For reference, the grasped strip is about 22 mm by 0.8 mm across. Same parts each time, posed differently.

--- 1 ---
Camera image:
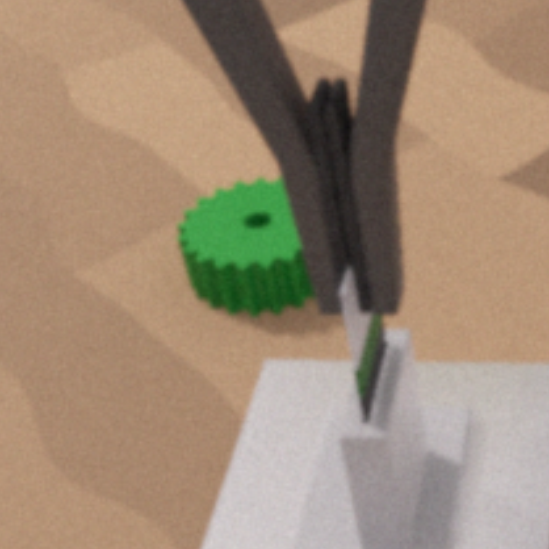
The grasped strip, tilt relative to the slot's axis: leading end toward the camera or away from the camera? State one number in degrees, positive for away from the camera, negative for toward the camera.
0
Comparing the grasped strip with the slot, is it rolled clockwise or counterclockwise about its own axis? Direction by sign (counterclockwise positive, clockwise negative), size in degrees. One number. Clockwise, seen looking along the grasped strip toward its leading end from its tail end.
0
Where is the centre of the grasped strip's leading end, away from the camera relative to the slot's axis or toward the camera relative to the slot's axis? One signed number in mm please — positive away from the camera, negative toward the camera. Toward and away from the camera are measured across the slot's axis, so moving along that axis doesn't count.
0.0
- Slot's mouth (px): (375, 380)

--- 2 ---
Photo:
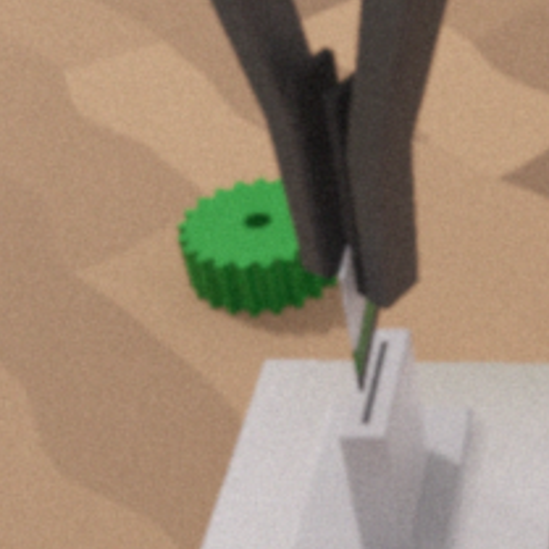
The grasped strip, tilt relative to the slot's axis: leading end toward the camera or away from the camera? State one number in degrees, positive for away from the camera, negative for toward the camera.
7
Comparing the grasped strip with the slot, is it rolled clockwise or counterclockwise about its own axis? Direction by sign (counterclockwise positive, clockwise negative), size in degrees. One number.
0
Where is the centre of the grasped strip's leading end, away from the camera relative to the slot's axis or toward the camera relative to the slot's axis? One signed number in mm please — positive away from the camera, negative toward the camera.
-2.6
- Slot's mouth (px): (375, 380)

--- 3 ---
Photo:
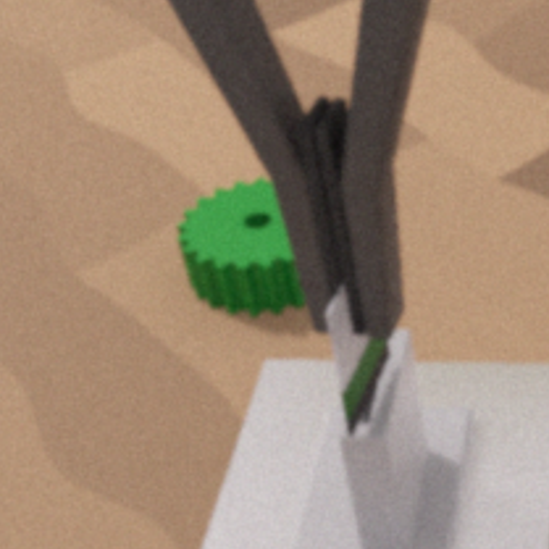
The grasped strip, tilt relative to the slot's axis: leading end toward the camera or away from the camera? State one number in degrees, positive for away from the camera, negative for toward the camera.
0
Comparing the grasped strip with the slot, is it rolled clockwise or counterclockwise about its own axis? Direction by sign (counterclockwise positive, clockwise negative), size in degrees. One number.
-8
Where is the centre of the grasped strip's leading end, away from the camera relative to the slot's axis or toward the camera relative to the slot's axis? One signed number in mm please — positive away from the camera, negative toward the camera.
-5.8
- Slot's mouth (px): (375, 380)

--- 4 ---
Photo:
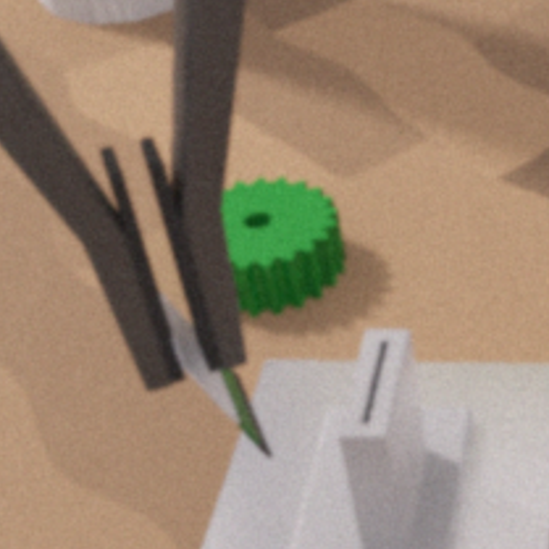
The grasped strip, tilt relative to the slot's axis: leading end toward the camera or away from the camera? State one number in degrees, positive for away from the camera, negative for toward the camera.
5
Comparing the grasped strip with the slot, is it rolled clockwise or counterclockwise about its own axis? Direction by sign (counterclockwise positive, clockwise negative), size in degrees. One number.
27
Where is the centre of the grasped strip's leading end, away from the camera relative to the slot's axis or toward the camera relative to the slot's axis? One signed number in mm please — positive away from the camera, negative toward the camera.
-3.9
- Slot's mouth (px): (375, 380)

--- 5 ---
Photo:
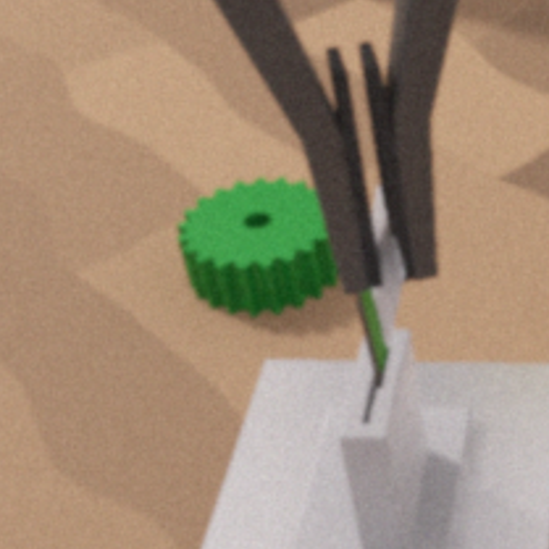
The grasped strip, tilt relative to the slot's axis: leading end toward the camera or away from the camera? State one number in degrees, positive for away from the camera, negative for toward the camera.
6
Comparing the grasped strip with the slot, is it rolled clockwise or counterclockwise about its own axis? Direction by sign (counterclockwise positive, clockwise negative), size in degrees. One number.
19
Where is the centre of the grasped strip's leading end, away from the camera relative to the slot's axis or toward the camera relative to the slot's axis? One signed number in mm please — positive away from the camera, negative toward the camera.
0.1
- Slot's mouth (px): (375, 380)
